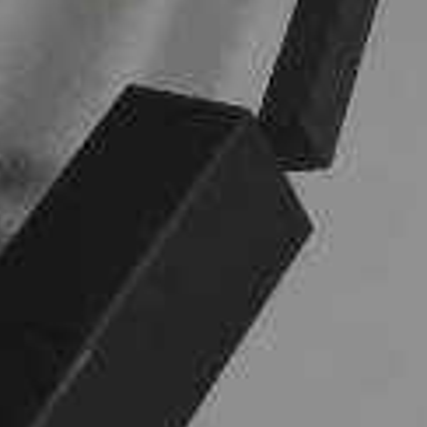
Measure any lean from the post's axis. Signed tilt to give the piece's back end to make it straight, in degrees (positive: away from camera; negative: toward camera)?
-11°
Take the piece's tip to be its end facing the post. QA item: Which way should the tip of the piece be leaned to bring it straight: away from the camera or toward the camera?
The tip should be leaned 11° away from the camera.
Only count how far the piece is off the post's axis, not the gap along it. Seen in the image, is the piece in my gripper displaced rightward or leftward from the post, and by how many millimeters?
Leftward, 5.6 mm
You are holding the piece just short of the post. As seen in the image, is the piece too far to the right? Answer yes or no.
No
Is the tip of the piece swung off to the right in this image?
Yes.
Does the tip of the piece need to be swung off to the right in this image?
No.
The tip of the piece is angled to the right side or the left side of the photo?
It is angled to the right side.
